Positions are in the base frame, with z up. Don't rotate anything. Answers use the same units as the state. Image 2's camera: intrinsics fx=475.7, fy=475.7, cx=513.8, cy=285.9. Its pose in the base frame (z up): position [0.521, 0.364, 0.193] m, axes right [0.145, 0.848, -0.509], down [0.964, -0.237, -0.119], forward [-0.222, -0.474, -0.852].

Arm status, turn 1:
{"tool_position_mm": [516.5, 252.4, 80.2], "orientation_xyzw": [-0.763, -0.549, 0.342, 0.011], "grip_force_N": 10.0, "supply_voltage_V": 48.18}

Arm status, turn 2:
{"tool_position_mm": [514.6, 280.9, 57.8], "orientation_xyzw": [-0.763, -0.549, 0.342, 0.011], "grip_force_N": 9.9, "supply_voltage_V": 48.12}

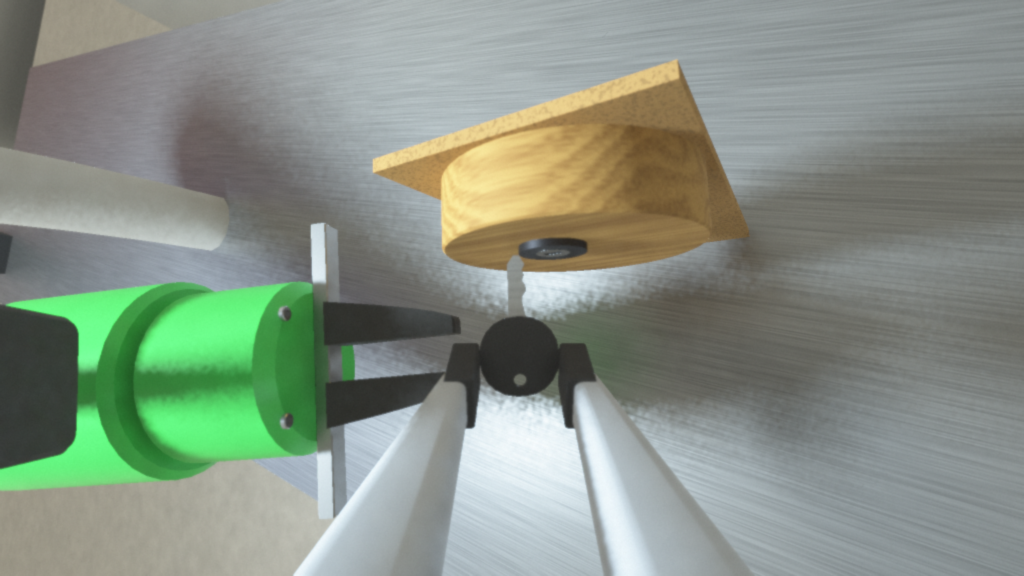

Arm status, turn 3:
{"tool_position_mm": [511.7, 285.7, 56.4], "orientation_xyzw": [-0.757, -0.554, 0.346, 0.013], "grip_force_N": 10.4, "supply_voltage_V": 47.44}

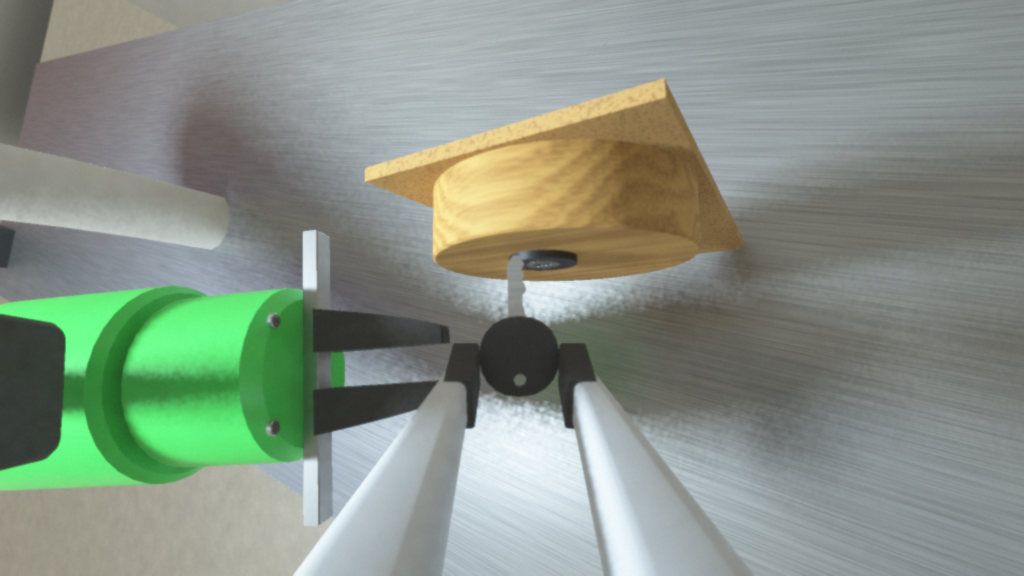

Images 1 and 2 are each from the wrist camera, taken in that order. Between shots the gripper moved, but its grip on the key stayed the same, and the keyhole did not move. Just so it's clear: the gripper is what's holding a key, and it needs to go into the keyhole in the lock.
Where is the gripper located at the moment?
[511.7, 285.7, 56.4]
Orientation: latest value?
[-0.757, -0.554, 0.346, 0.013]
